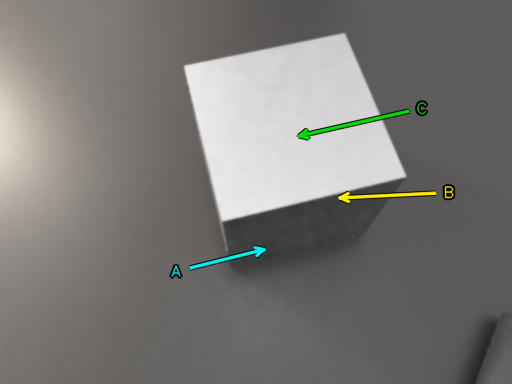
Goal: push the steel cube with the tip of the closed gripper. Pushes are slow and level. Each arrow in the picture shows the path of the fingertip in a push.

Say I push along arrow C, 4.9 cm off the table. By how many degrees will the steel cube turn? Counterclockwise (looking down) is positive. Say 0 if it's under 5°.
0
